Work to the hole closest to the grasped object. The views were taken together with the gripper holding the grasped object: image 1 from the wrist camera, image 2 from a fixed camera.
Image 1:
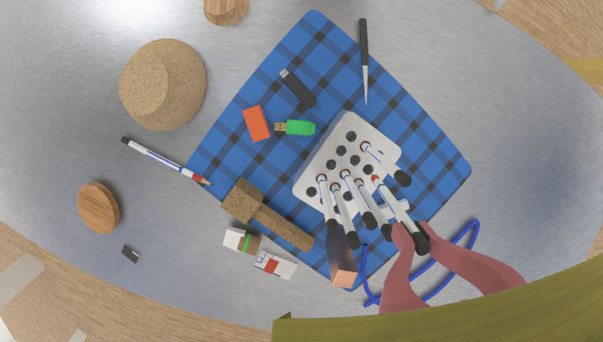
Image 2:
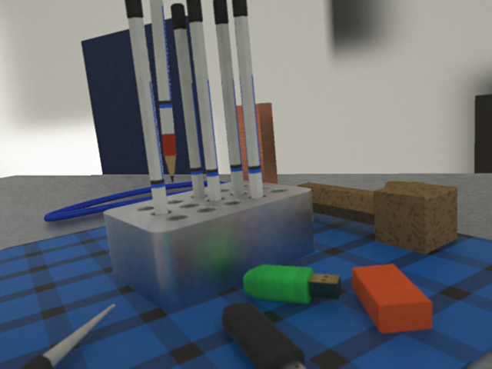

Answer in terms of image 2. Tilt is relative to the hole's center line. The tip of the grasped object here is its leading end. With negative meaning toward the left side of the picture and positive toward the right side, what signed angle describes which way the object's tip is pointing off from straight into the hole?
-2°
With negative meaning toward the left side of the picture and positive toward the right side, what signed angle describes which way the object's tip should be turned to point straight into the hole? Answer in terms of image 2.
+2°
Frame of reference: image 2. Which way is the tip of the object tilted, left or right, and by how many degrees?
Left, 2 degrees
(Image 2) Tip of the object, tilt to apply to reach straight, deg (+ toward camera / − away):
2°
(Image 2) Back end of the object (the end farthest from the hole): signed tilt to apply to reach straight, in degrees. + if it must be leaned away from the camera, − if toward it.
2°
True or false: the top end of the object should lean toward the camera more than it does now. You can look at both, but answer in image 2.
False
